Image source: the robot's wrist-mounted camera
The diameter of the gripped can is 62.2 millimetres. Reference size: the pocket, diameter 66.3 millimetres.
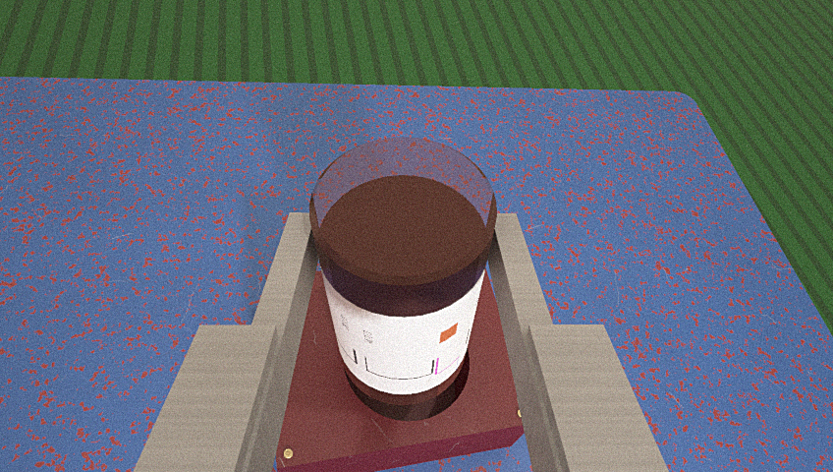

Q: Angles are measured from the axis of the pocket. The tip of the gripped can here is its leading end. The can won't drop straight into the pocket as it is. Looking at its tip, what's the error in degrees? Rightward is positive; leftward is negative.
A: +6°

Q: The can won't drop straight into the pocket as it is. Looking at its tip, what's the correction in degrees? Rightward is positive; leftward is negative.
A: -6°

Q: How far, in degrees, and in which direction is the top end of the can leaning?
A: 6° to the left

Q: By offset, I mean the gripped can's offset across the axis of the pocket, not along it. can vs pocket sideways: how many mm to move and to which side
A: 3.6 mm, right

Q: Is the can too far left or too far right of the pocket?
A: left
